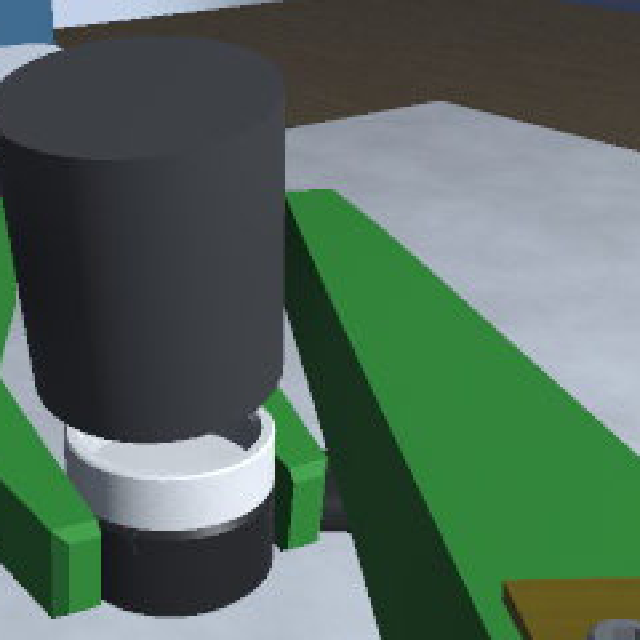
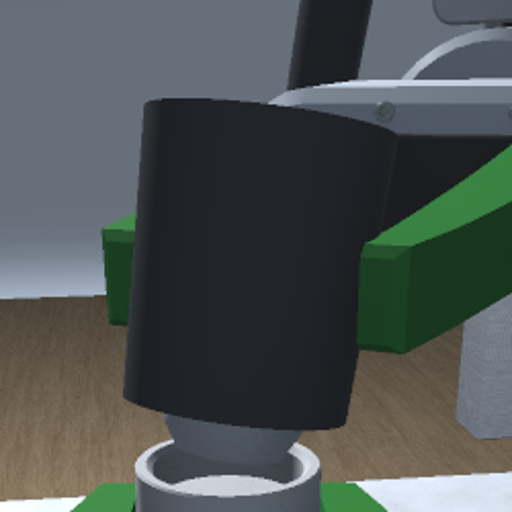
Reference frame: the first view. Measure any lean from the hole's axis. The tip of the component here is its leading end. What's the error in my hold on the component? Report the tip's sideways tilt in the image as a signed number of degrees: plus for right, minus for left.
3°
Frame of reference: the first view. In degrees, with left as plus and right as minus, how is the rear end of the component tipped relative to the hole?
+3°
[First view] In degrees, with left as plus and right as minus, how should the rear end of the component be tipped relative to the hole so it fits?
-3°
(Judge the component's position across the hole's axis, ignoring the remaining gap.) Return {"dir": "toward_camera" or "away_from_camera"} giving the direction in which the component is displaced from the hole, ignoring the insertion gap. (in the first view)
{"dir": "away_from_camera"}
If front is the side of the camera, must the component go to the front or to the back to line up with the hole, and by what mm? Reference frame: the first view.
To the front, 1.8 mm.
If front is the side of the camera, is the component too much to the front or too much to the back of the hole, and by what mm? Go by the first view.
Too much to the back, 1.8 mm.
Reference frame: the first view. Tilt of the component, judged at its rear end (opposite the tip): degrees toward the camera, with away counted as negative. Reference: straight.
11°
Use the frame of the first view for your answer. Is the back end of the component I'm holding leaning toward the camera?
Yes.
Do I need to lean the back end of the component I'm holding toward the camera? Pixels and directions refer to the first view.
No.
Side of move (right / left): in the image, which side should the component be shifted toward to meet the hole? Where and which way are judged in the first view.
Right
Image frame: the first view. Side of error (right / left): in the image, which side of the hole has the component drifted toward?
Left
